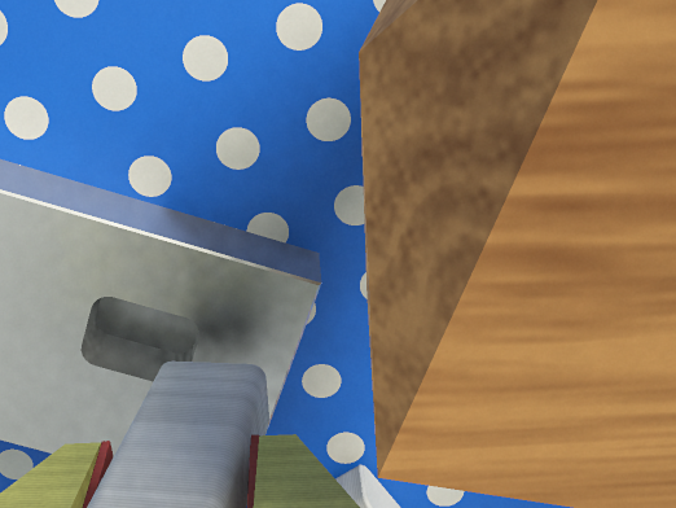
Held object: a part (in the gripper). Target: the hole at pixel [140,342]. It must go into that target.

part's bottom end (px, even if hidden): (215, 393)
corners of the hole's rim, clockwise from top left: (95, 292), (204, 322), (182, 389), (77, 360)
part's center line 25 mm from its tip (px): (179, 486)
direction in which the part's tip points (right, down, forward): [0.16, -0.36, 0.92]
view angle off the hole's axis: 32°
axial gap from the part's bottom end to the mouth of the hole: 10.9 mm
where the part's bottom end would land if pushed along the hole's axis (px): (220, 362)
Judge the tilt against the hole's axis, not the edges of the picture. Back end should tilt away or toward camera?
toward
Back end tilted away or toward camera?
away
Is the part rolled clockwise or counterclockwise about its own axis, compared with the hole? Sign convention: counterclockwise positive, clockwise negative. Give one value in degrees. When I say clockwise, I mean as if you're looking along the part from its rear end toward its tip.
21
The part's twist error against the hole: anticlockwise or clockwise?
The twist error is anticlockwise.
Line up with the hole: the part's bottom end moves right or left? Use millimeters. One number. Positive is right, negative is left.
-16.8
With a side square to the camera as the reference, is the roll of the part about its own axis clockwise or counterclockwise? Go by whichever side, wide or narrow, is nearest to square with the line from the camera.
counterclockwise
